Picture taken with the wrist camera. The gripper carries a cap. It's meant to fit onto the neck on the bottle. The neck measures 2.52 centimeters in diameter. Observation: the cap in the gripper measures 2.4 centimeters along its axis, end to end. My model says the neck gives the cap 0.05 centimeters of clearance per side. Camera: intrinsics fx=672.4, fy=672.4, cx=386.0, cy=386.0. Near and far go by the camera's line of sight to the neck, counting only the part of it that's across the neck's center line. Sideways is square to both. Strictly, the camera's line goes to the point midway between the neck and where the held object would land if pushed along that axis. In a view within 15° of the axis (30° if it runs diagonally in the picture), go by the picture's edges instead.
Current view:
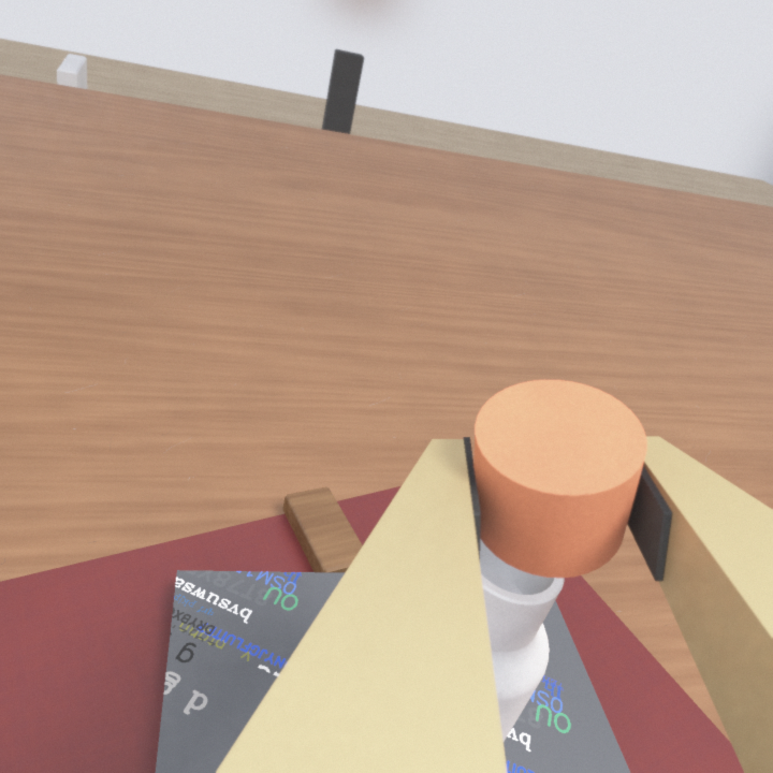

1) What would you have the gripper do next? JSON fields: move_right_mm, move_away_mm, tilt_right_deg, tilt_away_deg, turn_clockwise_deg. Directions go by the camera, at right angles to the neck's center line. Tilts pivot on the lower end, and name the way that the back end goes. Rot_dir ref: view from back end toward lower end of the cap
{"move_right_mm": -2.6, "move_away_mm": 4.6, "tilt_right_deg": 11, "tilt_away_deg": 12, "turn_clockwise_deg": 0}
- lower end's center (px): [546, 515]
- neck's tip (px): [512, 557]
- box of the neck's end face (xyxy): [462, 519, 562, 601]
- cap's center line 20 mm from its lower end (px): [556, 446]
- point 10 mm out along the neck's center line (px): [526, 527]
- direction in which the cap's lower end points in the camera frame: [0.06, 0.77, 0.63]
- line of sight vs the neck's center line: 47 degrees
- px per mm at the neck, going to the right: 4.5

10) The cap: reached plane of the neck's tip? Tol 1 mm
no
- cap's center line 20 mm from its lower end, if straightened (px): [583, 441]
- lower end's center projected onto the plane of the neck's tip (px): [516, 576]
